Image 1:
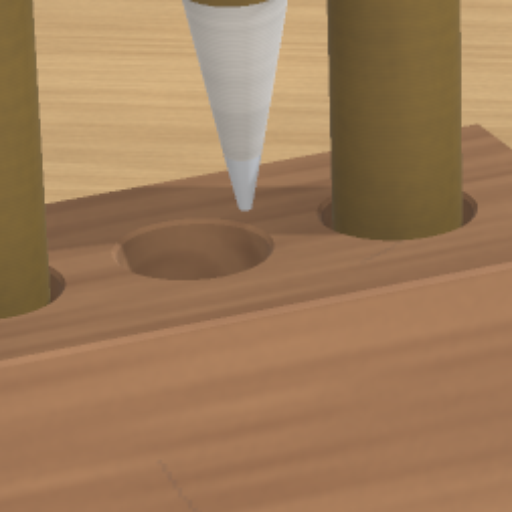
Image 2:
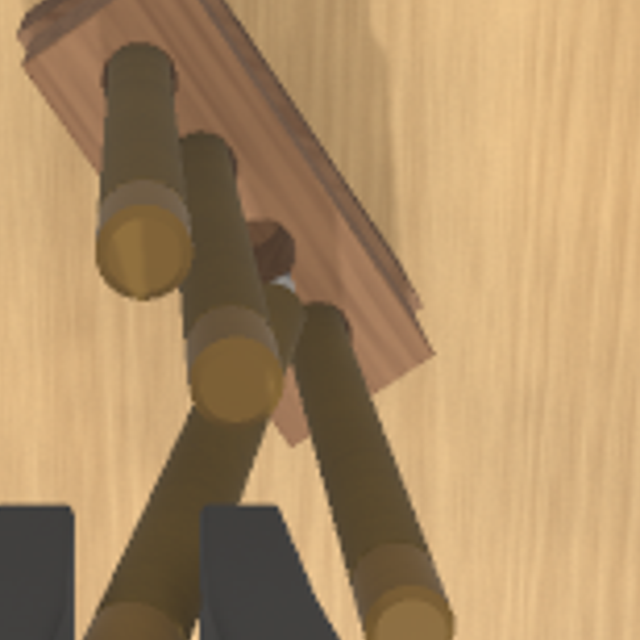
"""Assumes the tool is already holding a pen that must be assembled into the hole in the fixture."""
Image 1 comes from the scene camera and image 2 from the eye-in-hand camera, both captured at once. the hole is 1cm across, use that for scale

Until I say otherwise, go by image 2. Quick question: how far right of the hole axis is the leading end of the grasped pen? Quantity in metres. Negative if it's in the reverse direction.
0.0039
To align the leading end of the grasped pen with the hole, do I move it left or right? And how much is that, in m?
0.0039 m left
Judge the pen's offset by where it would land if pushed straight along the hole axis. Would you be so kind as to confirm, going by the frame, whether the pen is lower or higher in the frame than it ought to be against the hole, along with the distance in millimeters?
Lower, 2.6 mm
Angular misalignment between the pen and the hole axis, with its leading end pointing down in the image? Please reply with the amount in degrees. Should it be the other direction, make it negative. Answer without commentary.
-2
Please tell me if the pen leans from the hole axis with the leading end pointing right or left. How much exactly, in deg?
11 deg right
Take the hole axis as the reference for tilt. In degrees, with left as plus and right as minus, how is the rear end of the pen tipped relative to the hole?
+11°
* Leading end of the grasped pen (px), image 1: (245, 207)
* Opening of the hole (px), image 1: (192, 248)
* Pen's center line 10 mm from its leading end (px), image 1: (239, 74)
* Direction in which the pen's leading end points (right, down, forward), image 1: [0.09, 0.76, 0.64]
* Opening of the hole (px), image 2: (258, 255)
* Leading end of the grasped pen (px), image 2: (287, 276)
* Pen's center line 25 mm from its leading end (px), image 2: (264, 333)
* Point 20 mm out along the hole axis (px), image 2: (268, 293)
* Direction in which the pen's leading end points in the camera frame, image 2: [0.19, -0.34, 0.92]
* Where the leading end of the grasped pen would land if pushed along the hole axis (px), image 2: (286, 273)
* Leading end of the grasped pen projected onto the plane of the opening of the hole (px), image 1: (245, 228)
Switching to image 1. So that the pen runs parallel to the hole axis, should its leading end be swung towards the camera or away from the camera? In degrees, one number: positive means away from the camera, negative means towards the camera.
-11
